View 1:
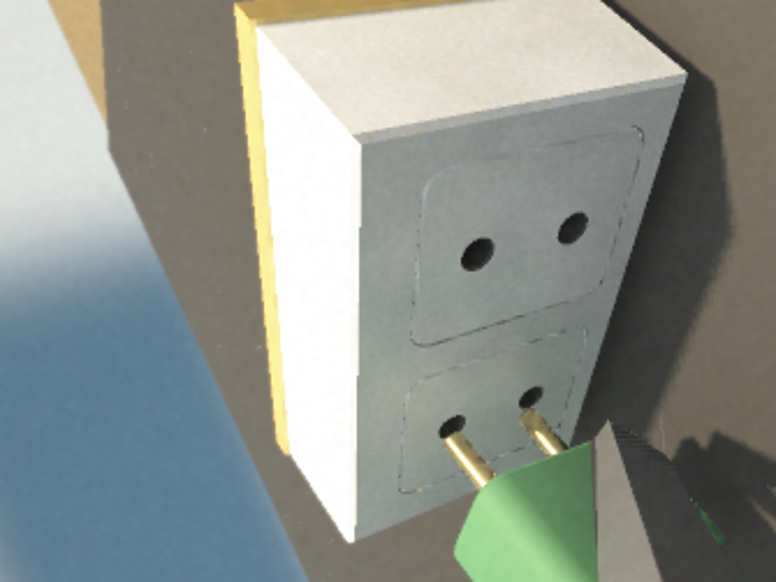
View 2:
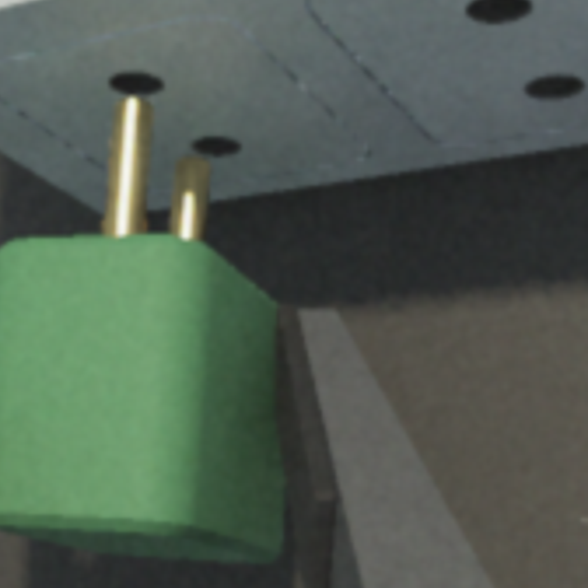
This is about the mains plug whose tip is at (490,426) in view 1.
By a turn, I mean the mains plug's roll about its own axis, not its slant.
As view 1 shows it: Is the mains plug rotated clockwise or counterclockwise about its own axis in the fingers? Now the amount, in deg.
counterclockwise, 22°

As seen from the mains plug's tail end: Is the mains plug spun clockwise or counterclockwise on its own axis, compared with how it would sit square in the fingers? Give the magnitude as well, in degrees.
counterclockwise, 22°

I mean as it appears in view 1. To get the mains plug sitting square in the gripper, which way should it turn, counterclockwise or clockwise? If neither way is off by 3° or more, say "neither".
clockwise
